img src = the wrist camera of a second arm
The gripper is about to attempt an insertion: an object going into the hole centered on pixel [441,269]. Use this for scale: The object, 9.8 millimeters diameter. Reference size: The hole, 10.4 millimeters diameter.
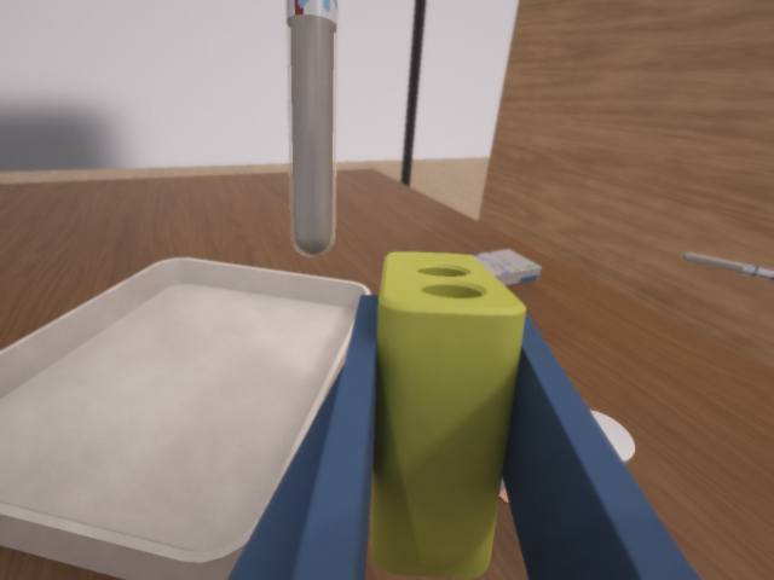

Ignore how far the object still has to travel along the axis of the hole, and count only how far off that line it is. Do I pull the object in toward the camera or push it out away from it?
Pull it in toward the camera, 8.7 mm.
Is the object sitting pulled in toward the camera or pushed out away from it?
Pushed out away from the camera, 8.7 mm.
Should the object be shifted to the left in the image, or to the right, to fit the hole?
It should be shifted to the right.
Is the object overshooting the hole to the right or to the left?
left
